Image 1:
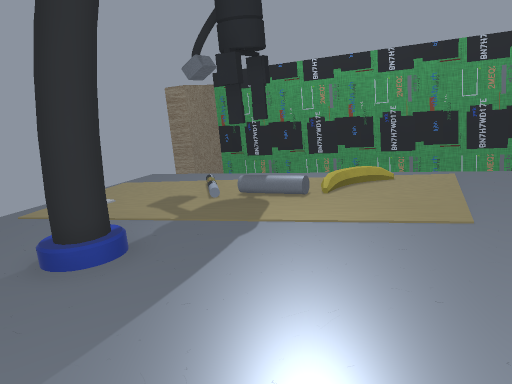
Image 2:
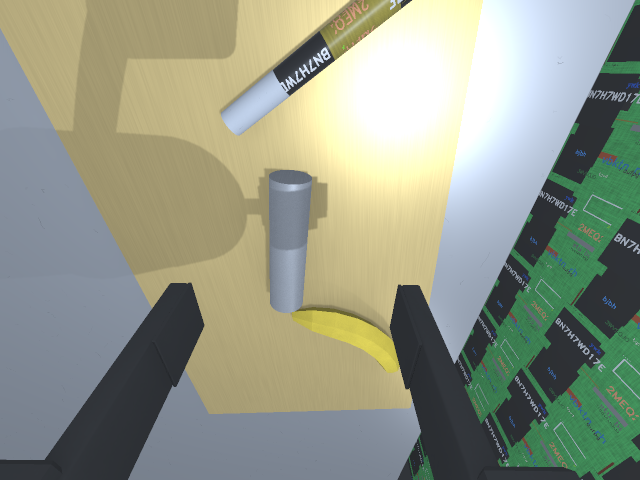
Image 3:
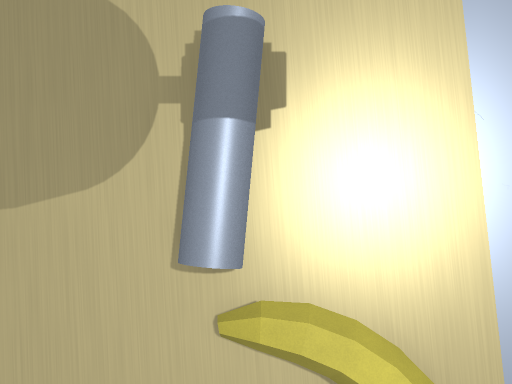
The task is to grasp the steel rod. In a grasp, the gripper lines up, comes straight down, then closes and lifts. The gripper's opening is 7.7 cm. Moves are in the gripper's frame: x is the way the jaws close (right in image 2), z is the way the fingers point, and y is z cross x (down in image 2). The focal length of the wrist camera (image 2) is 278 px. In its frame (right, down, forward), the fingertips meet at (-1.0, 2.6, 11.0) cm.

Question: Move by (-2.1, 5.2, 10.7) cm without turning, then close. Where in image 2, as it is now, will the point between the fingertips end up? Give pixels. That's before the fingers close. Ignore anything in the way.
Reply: (283, 257)

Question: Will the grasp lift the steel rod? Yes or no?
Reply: Yes
